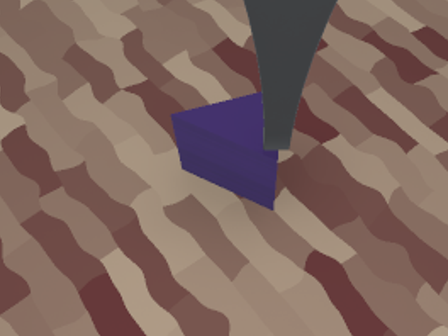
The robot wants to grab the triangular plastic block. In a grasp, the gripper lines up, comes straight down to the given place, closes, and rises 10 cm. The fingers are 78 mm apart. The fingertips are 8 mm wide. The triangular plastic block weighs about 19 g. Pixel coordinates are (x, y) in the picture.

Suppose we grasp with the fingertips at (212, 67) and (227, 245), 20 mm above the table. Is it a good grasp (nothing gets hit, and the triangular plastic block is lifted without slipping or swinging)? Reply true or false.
true
